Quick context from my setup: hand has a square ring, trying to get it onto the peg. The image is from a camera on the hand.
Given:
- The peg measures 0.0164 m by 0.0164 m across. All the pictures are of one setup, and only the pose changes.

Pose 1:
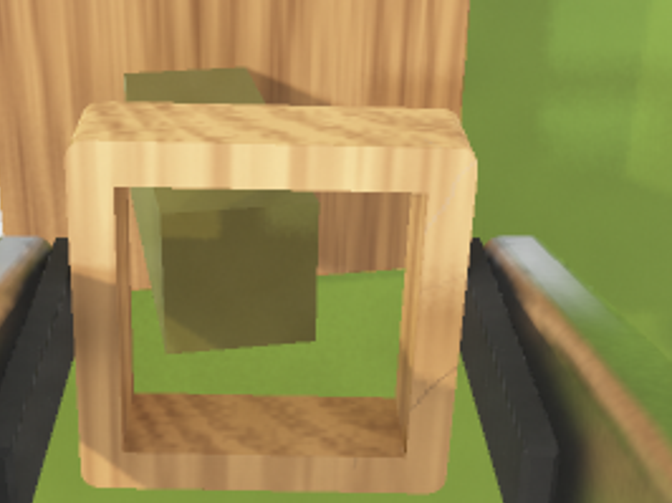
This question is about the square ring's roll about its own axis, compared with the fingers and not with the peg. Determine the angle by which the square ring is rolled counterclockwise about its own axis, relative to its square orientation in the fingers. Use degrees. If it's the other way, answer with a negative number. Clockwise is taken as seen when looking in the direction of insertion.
-1
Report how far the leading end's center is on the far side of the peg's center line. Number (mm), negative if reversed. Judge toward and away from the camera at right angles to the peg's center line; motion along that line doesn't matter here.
-7.6
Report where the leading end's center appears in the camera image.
(267, 276)
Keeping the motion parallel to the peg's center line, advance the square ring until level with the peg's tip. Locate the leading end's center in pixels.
(240, 209)

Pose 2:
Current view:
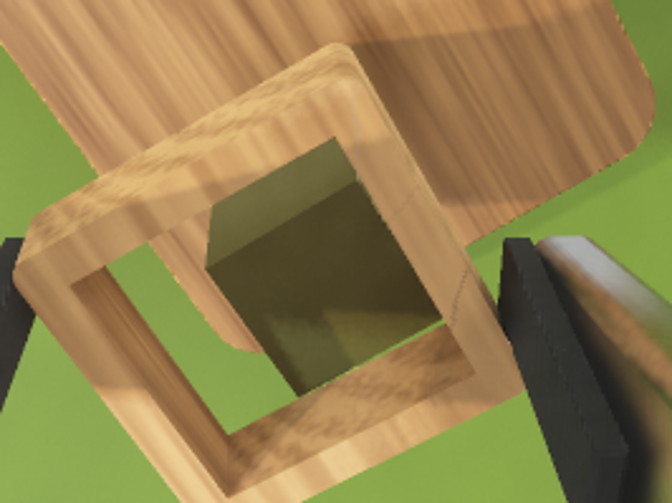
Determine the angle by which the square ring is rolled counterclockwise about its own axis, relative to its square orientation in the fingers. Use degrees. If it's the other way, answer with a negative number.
31
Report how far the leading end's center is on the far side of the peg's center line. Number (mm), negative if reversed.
-3.0
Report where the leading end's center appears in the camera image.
(273, 276)
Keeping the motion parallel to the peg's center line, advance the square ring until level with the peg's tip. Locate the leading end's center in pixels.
(273, 267)
